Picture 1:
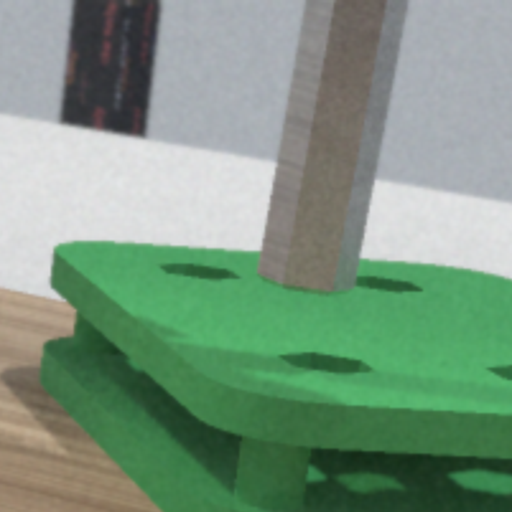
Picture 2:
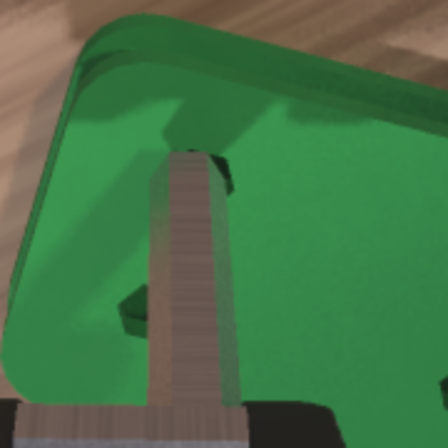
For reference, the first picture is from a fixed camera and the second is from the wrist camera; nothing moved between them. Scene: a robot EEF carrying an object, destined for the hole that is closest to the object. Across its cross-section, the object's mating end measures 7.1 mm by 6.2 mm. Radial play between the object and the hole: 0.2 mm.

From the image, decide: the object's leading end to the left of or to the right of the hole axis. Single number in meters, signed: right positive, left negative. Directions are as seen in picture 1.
-0.0024

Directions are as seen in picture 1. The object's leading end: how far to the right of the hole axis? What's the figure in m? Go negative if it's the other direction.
-0.0024

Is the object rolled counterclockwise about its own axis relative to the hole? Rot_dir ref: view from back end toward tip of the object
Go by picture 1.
Yes

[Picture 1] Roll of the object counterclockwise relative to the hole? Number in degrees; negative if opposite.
15.4

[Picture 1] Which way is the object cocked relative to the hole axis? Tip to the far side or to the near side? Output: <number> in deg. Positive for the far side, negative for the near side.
-1.1

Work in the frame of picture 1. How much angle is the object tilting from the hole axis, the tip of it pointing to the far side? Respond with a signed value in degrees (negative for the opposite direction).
-1.1

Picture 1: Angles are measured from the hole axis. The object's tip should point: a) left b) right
b

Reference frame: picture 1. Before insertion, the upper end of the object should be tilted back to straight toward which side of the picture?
Left

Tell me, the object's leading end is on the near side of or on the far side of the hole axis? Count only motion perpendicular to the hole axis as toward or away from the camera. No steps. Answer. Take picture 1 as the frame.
Near side

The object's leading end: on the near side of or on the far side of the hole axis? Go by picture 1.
Near side

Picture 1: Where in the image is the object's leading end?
(304, 286)

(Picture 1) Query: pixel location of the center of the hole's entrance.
(326, 363)

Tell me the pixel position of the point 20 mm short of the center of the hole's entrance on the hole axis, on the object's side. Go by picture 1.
(365, 90)

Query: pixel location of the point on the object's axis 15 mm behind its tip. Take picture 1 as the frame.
(342, 78)

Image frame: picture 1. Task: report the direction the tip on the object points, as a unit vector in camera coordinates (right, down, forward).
[-0.15, 0.94, 0.31]

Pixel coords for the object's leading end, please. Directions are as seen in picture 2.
(187, 177)

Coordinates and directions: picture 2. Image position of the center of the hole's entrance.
(198, 181)

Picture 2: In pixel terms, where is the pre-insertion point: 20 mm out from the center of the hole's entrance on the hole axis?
(206, 297)

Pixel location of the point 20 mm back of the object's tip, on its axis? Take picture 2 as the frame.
(191, 309)

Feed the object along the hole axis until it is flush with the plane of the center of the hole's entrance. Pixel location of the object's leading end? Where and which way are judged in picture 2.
(185, 147)

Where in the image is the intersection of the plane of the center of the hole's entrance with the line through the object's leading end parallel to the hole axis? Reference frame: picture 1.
(293, 367)

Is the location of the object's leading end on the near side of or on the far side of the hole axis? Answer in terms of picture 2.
Near side

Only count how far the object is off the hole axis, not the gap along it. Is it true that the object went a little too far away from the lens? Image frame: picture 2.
No
